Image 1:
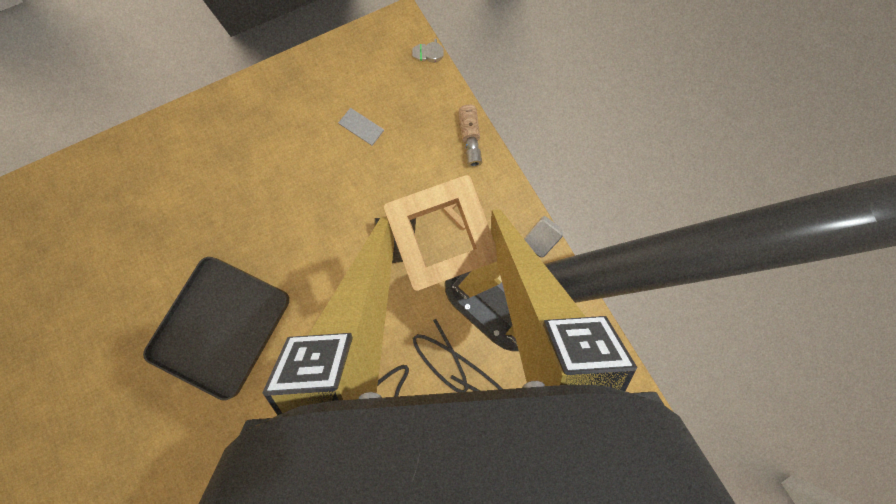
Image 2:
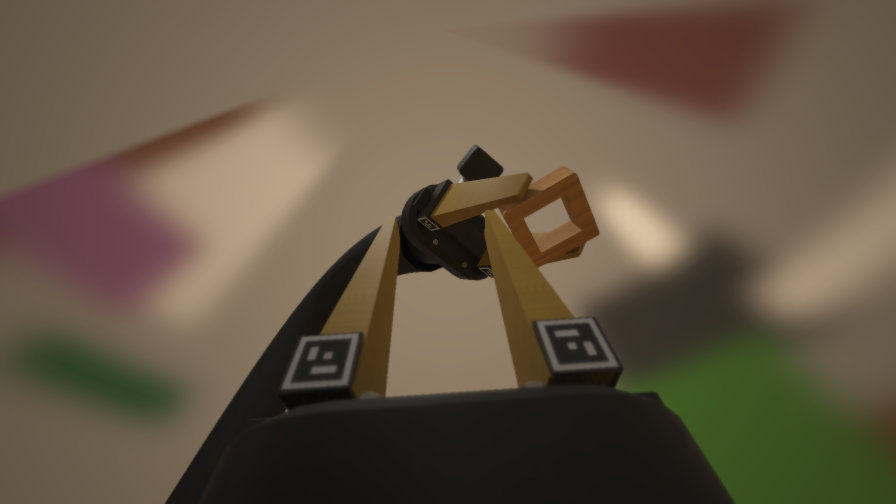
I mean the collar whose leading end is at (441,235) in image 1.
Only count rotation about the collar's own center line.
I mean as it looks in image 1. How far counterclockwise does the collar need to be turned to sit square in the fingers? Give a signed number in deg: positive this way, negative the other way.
-16
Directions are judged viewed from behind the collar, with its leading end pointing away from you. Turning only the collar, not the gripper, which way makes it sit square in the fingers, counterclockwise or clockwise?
Clockwise
